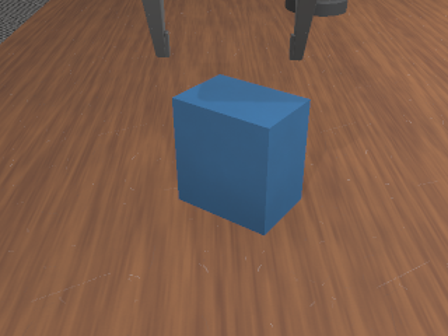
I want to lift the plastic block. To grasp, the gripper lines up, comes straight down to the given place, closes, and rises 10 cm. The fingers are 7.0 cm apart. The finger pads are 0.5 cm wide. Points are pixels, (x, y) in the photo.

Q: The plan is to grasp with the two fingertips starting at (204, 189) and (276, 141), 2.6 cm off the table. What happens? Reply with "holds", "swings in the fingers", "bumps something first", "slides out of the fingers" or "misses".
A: holds
